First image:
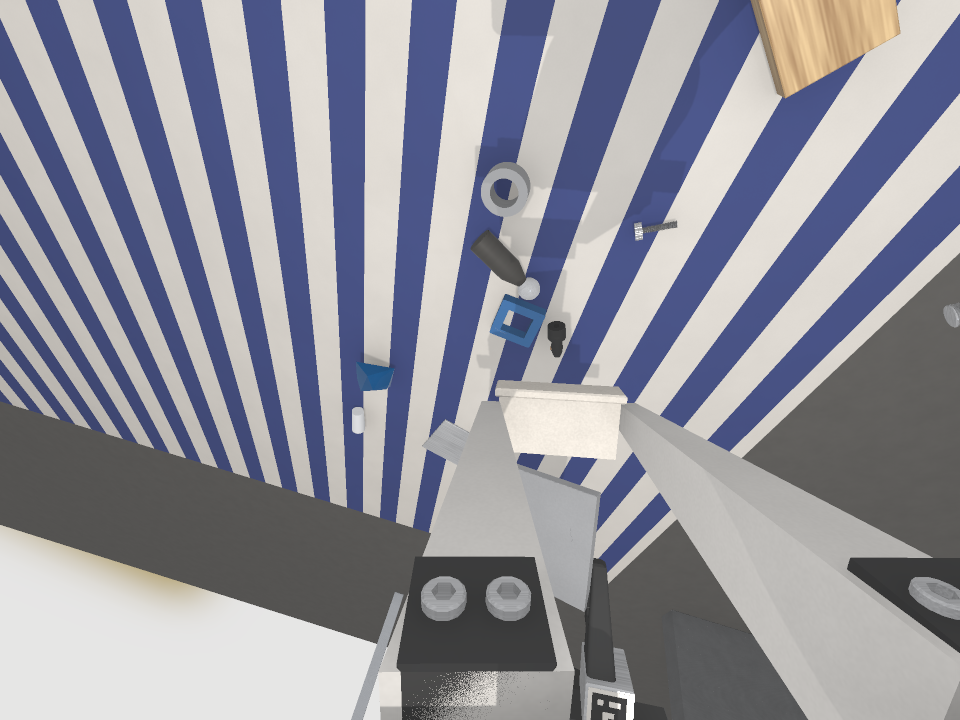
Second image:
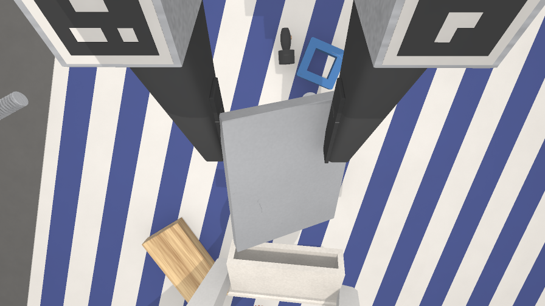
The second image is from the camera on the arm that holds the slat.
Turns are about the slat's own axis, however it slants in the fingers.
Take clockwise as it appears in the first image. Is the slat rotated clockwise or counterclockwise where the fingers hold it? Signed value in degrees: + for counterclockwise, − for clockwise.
-24
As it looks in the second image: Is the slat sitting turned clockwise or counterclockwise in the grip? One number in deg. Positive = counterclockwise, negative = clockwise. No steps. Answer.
24
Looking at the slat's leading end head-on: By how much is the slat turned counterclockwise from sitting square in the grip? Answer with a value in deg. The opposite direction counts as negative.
-24
